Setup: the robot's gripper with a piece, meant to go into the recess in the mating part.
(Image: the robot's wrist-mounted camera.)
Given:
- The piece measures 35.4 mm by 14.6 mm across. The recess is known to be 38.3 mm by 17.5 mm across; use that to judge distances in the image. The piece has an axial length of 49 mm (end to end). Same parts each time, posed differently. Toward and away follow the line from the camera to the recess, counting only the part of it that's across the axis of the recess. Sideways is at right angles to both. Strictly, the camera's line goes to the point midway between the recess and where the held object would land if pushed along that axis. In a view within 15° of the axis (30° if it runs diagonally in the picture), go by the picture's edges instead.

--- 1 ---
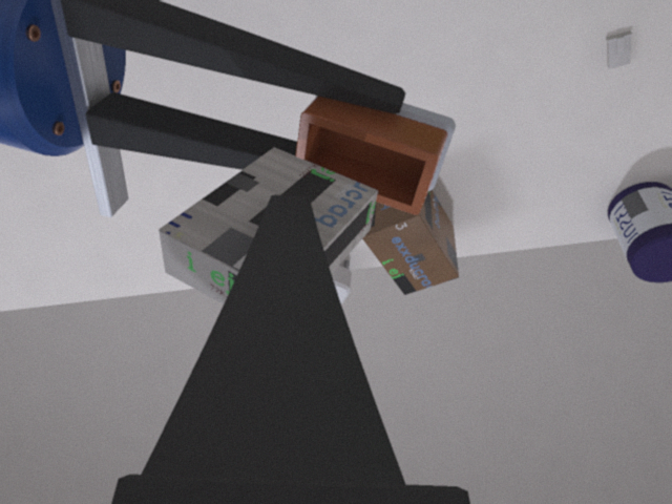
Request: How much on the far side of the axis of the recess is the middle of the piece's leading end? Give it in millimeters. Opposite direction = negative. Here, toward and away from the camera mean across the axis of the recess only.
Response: +4.3
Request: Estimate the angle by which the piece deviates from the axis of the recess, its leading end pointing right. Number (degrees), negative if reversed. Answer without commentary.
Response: +10
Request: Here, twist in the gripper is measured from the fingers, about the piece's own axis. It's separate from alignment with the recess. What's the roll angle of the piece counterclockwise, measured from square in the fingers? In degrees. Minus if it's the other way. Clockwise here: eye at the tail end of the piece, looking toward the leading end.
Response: +2
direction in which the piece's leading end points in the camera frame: [0.49, -0.54, 0.68]

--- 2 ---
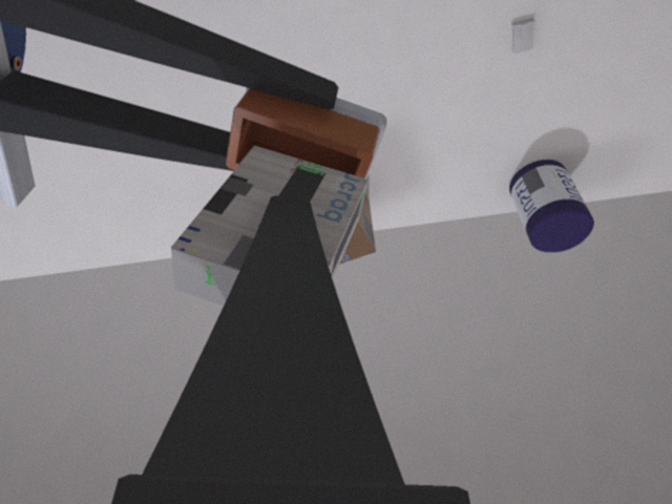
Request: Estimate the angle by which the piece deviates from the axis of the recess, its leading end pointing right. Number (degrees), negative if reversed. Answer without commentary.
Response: +5
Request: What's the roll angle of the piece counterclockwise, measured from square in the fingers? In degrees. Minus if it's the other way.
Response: 0
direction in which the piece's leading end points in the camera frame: [0.28, -0.63, 0.72]

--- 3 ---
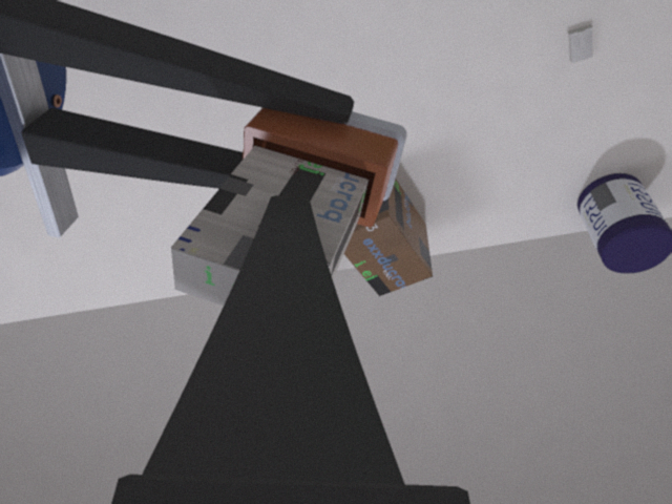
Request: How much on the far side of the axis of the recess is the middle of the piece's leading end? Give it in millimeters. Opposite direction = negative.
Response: 0.0
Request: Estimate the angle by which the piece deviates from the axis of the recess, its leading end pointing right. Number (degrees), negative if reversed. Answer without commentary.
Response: 0
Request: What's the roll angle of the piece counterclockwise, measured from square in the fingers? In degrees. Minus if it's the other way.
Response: 0
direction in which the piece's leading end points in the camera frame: [0.28, -0.63, 0.72]

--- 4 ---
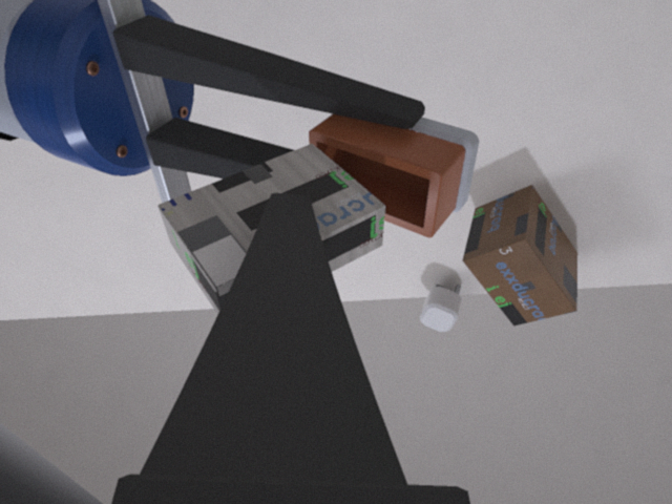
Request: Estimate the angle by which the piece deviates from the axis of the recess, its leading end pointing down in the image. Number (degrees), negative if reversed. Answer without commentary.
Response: +16
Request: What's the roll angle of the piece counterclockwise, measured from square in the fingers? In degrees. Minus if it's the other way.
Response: +4
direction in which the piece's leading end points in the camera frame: [0.82, -0.42, 0.39]

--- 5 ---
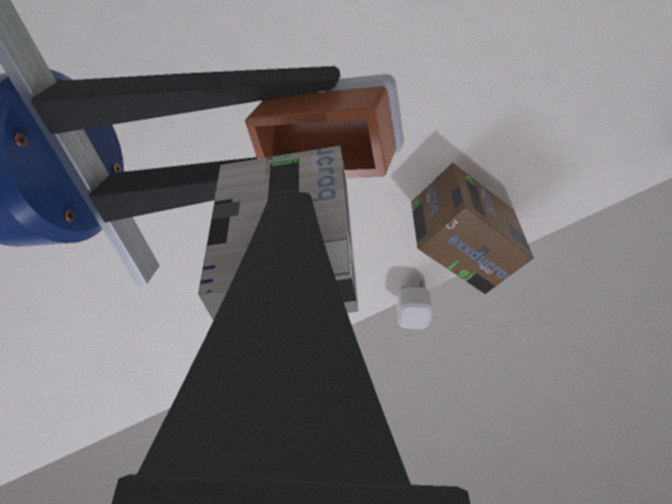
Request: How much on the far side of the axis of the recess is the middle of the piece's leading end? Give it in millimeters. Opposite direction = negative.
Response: +1.8
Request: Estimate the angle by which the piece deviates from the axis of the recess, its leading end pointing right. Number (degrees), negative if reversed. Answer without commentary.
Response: -19
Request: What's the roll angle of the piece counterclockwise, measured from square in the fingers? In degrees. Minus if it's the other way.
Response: +18
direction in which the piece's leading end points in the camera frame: [-0.04, -0.73, 0.68]

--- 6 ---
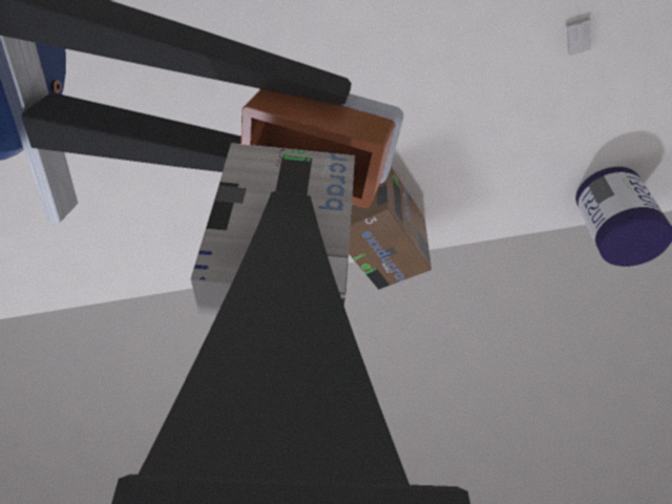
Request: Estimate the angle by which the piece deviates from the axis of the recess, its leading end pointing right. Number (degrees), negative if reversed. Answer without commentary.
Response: -16
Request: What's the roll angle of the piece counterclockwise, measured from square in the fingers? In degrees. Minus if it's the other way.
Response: +4
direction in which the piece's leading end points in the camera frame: [0.06, -0.77, 0.63]

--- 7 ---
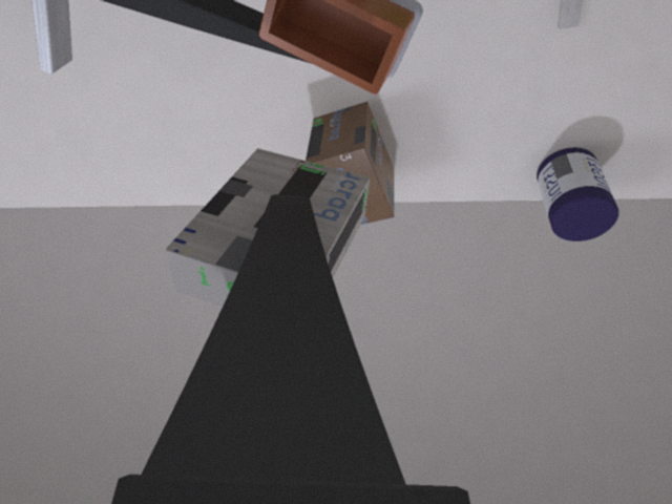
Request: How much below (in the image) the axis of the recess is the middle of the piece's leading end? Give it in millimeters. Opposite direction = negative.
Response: +30.6
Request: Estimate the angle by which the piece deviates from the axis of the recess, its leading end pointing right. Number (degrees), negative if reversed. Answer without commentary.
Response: +2
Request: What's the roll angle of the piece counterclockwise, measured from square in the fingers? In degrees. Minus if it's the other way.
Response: +5
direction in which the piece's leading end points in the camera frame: [0.34, -0.63, 0.70]

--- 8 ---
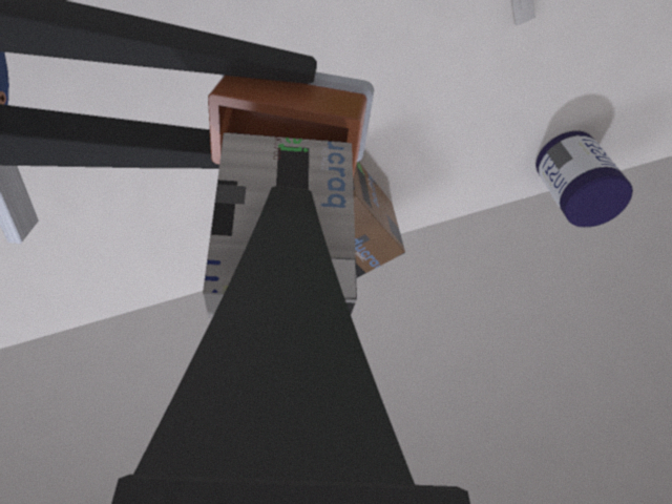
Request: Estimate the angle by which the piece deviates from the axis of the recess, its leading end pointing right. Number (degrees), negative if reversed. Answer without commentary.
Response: -16
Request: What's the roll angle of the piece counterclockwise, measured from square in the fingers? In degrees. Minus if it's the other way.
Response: +2
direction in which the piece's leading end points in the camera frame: [-0.01, -0.86, 0.51]
